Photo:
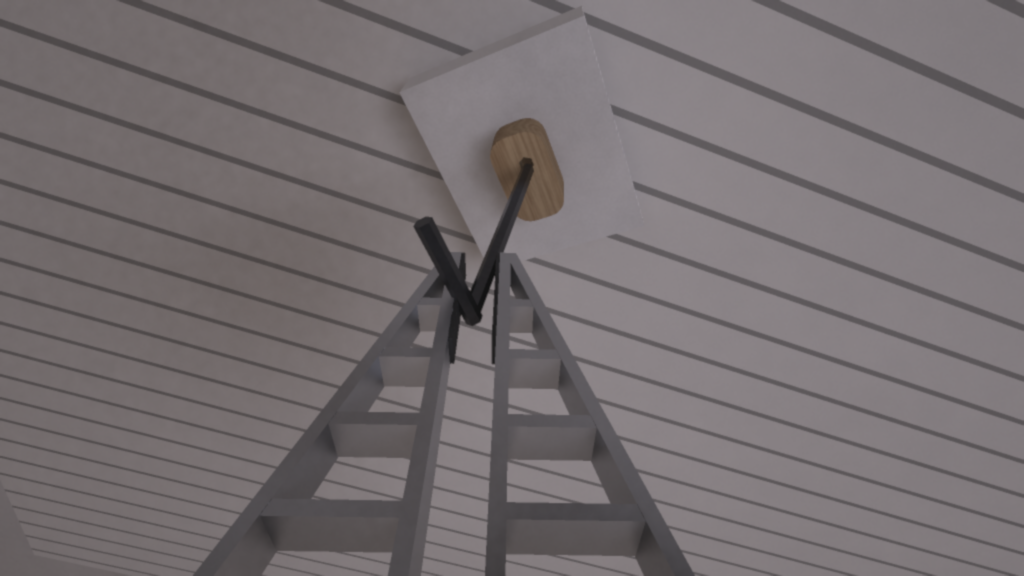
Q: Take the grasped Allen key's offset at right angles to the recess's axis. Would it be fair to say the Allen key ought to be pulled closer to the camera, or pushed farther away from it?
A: pulled
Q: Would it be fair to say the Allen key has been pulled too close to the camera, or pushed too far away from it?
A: pushed
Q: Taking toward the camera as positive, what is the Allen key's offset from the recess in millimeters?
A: -1.2 mm
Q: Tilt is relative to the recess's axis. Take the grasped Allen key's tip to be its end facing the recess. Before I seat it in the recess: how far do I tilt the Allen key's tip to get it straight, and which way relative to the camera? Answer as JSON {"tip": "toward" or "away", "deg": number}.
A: {"tip": "away", "deg": 3}
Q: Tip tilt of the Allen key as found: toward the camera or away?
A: As found, the tip is tilted 3° toward the camera.
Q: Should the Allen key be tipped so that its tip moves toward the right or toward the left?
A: Its tip should move toward the left.
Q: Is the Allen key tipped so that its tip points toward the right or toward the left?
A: Its tip points toward the right.
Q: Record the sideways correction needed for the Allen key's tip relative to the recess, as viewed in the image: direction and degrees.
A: Left, 8°
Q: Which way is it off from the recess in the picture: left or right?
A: Right
